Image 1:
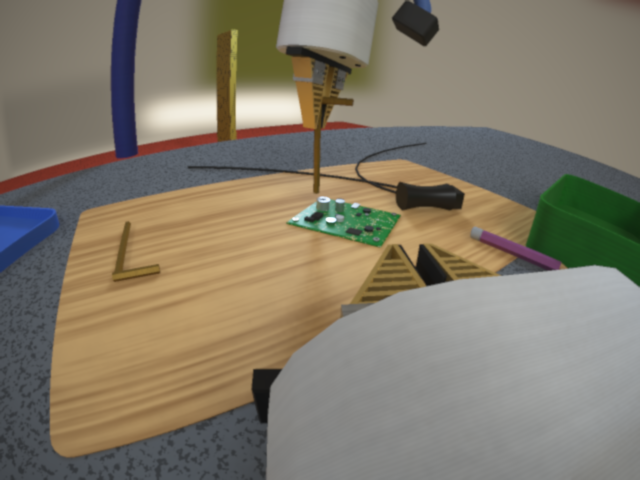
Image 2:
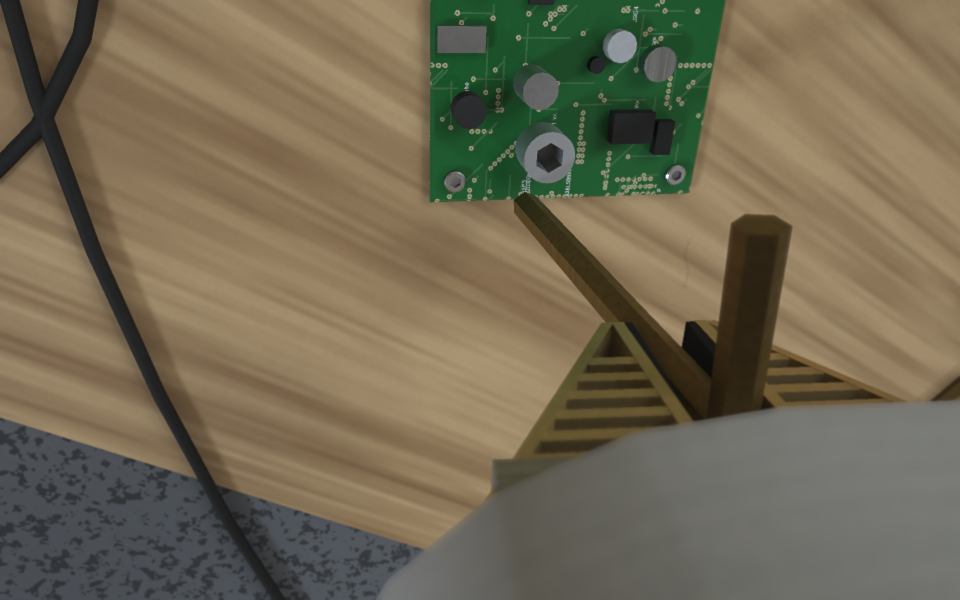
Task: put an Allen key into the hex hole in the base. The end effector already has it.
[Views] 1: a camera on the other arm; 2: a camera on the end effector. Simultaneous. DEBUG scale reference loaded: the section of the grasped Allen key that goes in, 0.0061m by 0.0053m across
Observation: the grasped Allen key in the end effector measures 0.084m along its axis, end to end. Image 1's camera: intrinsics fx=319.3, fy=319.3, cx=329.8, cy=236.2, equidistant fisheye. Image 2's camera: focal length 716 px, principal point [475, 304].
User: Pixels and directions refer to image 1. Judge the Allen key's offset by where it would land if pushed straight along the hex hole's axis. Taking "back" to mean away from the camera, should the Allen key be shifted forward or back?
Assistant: forward

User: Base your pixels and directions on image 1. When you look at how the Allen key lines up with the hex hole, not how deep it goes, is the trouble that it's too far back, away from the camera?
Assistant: Yes

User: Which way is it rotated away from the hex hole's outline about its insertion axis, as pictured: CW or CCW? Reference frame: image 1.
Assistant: CCW

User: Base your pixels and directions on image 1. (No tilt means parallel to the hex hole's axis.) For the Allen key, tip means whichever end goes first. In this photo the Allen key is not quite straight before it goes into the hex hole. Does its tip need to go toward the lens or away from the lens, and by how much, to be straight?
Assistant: Toward the lens, 4°

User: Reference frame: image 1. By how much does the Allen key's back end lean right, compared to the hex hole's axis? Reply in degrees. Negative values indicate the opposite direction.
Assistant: -1

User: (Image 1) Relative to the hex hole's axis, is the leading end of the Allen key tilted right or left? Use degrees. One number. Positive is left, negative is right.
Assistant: -1

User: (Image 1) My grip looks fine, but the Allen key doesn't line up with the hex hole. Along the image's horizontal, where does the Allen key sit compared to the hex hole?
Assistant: To the left of it.

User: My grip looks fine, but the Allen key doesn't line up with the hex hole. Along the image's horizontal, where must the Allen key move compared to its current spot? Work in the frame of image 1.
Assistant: To the right of it.

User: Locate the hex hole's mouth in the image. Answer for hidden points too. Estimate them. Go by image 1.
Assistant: [323, 199]

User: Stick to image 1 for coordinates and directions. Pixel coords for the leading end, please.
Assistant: [316, 192]

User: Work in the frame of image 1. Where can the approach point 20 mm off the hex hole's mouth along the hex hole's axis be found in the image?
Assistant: [324, 177]

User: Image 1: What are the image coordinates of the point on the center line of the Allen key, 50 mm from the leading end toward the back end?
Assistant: [317, 137]

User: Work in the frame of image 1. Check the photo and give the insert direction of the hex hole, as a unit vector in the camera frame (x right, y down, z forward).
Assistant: [-0.06, 0.89, 0.46]

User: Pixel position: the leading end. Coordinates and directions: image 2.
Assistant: [524, 203]

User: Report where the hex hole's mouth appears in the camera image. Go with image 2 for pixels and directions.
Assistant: [549, 158]

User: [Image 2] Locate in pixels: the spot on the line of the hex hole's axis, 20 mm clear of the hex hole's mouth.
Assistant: [577, 189]

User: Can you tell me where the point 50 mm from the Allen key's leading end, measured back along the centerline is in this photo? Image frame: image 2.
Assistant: [622, 312]

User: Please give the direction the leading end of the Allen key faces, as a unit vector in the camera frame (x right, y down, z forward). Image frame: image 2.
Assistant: [-0.26, -0.47, 0.84]

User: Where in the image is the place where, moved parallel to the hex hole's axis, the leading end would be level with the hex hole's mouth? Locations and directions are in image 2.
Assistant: [521, 199]

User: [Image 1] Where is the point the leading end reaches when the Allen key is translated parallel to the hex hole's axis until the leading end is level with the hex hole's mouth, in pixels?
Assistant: [316, 195]
